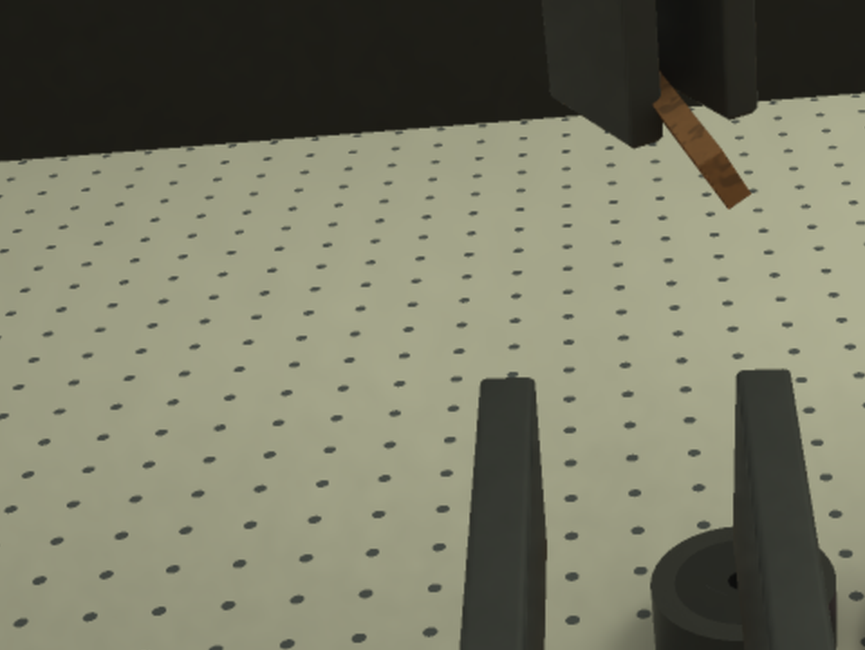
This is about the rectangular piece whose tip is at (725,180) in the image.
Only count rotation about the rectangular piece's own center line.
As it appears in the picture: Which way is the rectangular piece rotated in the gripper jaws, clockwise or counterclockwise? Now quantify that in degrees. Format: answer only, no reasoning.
28° counterclockwise
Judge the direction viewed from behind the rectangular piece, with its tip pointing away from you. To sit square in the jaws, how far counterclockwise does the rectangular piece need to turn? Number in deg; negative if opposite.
28
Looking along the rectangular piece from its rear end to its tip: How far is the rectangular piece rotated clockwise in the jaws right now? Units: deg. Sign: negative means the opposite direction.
28
